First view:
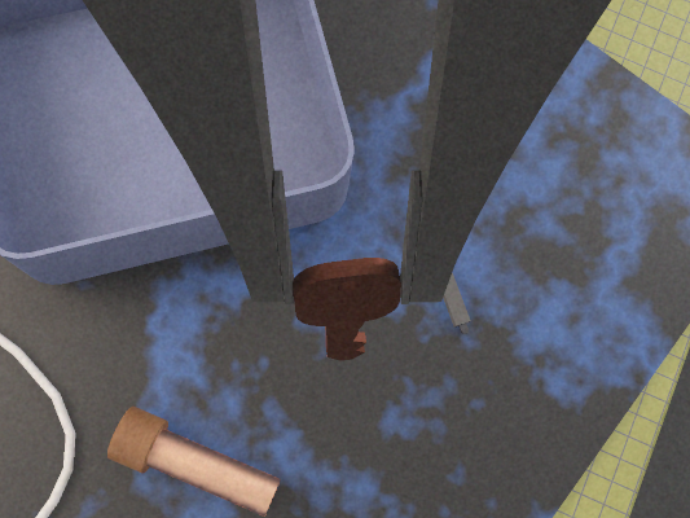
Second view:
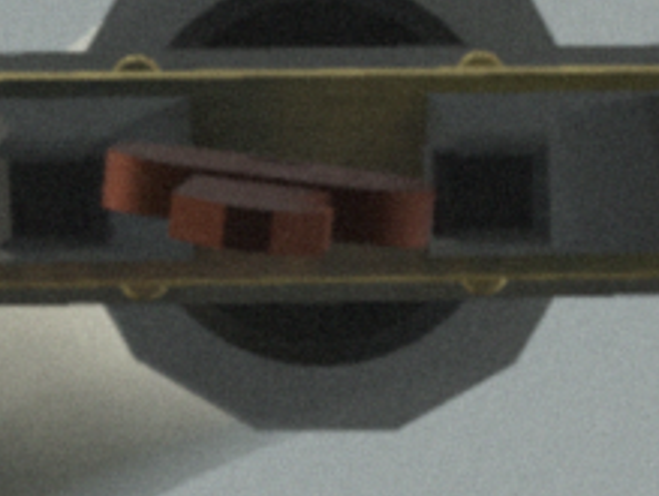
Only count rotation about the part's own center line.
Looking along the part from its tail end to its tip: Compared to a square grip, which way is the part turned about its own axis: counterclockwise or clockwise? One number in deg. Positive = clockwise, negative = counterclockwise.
-8
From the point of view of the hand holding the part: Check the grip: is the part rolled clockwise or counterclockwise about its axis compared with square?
counterclockwise
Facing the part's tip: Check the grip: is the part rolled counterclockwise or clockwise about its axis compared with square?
clockwise
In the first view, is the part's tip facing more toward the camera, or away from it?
away
